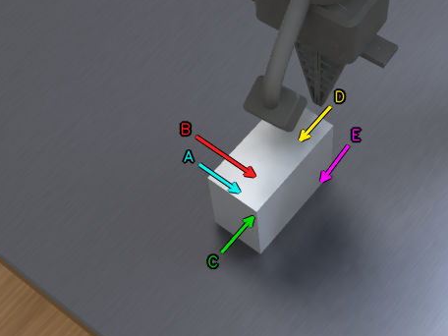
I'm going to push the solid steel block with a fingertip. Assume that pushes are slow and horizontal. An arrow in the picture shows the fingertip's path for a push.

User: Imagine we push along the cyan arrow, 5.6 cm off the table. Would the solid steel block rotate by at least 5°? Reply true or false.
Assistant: true
